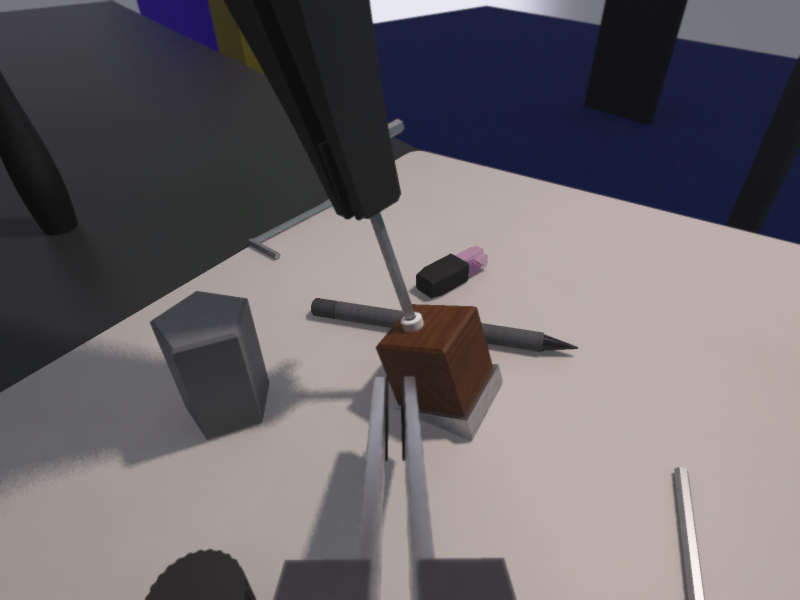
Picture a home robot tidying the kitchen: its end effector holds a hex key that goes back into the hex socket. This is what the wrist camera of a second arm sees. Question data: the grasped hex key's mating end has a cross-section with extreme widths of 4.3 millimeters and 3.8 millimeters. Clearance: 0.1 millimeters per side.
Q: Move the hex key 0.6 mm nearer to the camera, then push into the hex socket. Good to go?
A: Not yet. Roll the hex key 13.7° anticlockwise, as seen from its back end. Then make that move, and slide it straight in.
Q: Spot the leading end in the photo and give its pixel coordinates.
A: [410, 316]
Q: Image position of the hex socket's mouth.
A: [410, 317]
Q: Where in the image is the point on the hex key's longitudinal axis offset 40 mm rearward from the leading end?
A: [375, 215]
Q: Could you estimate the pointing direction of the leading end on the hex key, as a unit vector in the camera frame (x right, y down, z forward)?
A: [0.29, 0.84, 0.46]
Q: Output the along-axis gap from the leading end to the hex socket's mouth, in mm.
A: 0.1 mm
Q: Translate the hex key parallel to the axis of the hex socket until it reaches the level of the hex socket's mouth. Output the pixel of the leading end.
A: [410, 316]
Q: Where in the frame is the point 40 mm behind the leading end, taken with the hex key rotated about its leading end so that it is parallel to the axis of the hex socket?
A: [375, 215]
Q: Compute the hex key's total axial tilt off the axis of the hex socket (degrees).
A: 0.0°
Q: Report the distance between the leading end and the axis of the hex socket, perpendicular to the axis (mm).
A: 0.6 mm
